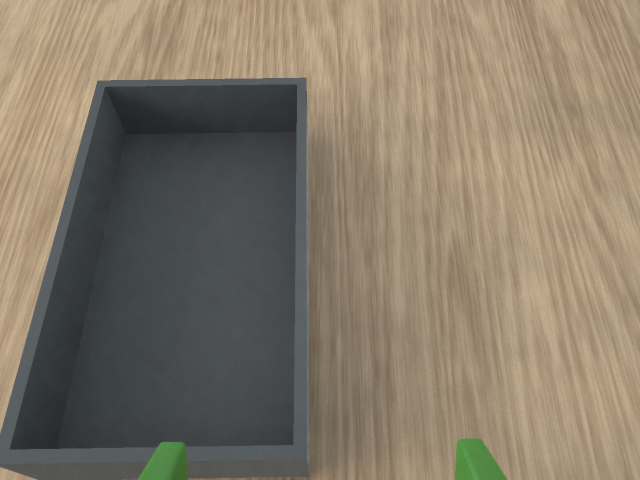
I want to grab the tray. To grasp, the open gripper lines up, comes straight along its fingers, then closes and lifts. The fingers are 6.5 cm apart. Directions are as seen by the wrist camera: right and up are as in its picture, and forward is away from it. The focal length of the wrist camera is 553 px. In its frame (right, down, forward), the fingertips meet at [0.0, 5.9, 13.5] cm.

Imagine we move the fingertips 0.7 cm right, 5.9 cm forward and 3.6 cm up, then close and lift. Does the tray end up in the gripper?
Yes

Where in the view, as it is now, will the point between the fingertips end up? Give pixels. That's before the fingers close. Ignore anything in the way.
[341, 303]

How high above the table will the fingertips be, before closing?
2.6 cm
